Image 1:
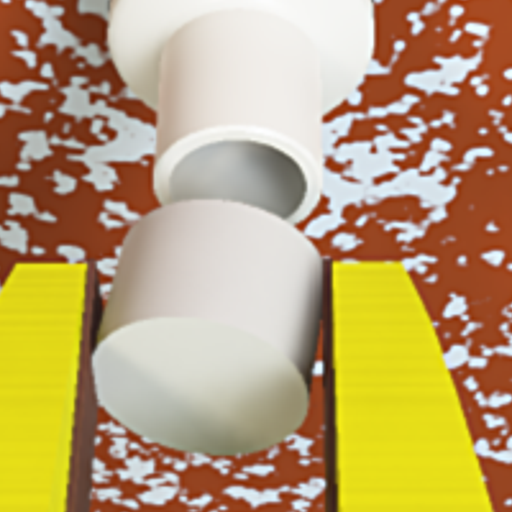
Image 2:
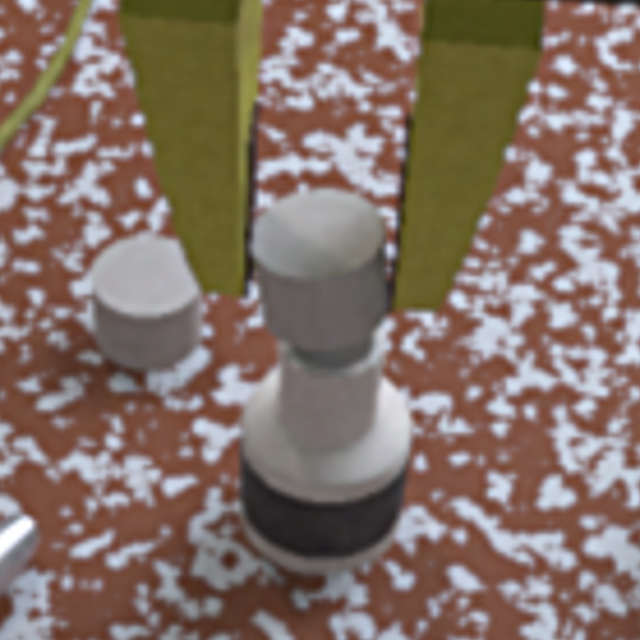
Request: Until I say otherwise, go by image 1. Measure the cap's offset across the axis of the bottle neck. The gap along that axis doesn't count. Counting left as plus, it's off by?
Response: 1.1 mm

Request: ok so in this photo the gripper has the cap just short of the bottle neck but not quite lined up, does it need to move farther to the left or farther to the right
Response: farther to the right

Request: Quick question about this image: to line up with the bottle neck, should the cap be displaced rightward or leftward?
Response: It should be displaced rightward.

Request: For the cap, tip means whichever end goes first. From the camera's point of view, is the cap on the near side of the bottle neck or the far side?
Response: The far side.

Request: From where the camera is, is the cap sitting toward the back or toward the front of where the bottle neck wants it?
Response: back

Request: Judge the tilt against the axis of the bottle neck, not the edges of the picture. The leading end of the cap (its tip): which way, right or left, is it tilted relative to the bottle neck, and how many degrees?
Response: Right, 8°

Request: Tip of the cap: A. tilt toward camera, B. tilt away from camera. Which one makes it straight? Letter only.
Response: A

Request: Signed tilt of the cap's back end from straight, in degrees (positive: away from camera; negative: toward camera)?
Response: -3°

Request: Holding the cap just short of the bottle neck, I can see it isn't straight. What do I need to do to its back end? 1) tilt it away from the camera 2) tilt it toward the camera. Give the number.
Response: 1
